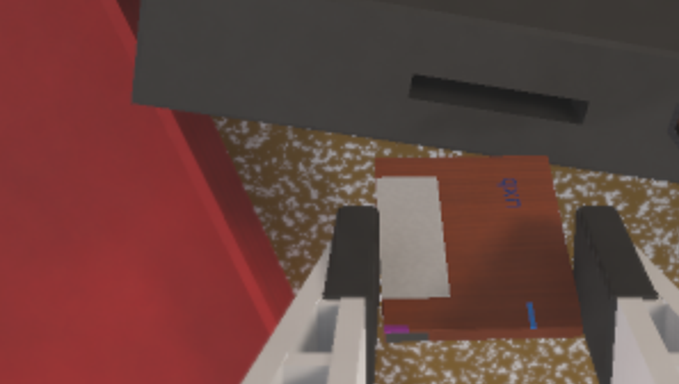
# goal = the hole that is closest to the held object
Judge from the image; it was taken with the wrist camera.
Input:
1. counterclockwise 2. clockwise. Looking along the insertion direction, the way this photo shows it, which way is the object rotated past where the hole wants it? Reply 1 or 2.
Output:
1
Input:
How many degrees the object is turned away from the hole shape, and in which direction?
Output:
11° counterclockwise
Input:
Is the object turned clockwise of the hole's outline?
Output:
No.
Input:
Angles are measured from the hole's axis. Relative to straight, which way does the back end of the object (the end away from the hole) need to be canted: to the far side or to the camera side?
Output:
Camera side
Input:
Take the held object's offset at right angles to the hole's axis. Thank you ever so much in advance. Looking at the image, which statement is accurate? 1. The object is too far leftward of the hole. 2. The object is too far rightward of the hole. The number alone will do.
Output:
1
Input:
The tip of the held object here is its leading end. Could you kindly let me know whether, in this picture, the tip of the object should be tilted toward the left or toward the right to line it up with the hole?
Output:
The tip should be tilted toward the left.
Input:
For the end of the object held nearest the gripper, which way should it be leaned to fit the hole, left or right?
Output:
right
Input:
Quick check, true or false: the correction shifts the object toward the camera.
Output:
True
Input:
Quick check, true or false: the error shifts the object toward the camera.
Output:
False
